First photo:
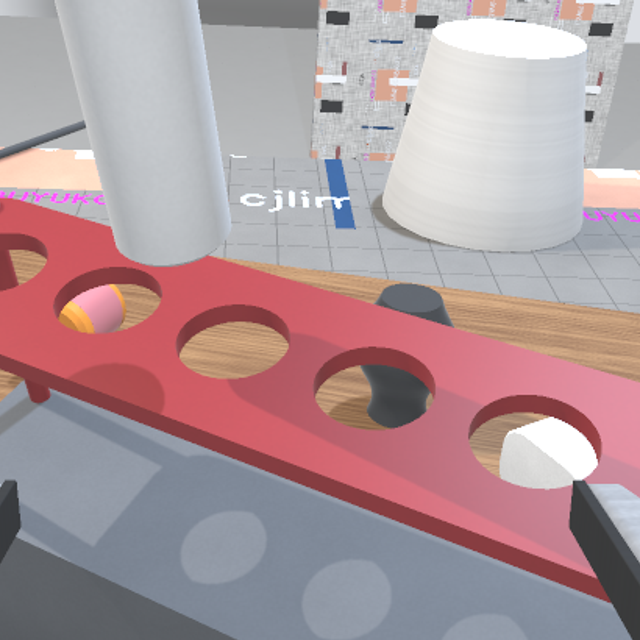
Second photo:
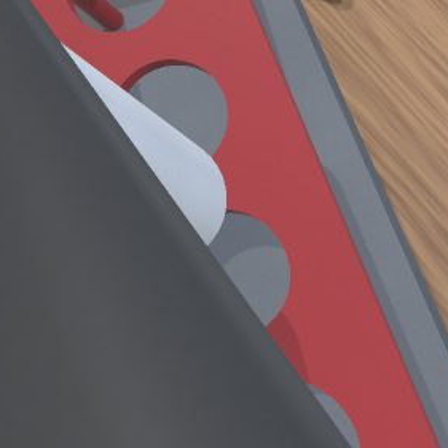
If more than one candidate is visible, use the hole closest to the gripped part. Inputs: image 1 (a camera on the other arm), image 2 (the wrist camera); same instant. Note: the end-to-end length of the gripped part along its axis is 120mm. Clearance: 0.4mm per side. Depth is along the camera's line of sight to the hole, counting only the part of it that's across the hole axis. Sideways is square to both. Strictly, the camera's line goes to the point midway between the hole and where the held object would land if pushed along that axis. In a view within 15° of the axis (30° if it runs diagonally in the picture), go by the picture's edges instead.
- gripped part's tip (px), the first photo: [174, 236]
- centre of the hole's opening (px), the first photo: [233, 340]
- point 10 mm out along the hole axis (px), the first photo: [227, 293]
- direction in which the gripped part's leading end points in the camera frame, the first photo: [0.09, 0.74, 0.67]
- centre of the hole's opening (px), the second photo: [224, 272]
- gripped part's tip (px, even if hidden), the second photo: [164, 200]
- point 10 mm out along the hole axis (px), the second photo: [206, 264]
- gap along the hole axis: 19.1 mm
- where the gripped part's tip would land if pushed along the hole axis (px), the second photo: [200, 220]
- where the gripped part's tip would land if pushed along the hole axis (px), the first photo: [188, 328]

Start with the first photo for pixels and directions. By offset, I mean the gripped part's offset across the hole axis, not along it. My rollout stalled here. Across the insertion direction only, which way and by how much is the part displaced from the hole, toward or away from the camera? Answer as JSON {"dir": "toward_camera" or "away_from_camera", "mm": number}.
{"dir": "away_from_camera", "mm": 4.7}

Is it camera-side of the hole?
No.

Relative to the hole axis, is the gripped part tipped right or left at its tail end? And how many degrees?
left, 2 degrees

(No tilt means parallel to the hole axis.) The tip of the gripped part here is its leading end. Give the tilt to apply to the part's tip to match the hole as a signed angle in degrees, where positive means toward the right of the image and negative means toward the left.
-2°
